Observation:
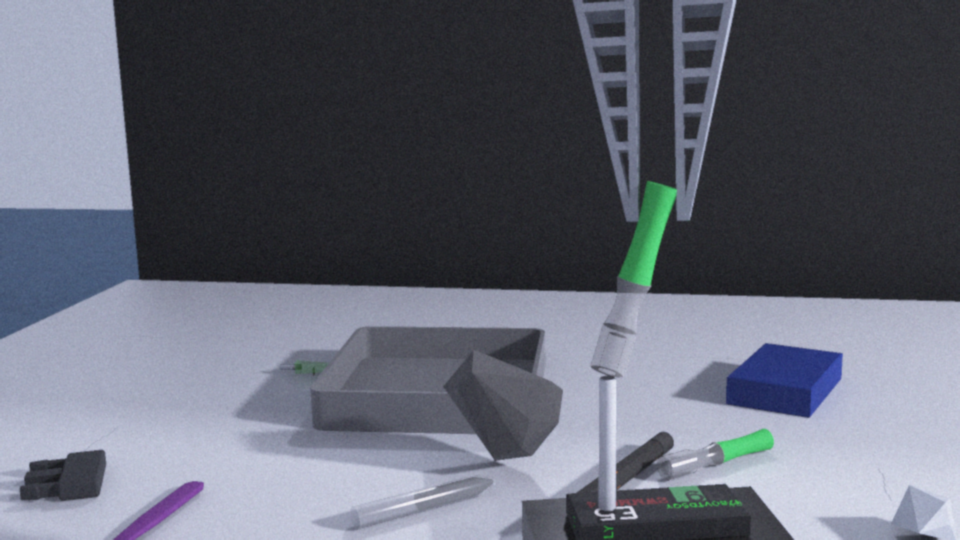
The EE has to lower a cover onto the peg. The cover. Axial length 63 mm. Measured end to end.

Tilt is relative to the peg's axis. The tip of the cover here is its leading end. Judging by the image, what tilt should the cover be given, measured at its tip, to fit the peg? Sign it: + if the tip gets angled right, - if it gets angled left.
16°
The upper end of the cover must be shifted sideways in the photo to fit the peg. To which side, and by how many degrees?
Left, 16°
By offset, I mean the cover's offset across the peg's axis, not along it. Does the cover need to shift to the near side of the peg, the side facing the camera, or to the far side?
near
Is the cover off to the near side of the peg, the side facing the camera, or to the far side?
far
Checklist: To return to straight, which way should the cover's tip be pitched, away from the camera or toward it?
The tip should be pitched 5° away from the camera.
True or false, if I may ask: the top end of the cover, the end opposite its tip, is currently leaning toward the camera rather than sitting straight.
False
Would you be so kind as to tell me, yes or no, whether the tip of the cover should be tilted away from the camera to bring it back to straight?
Yes
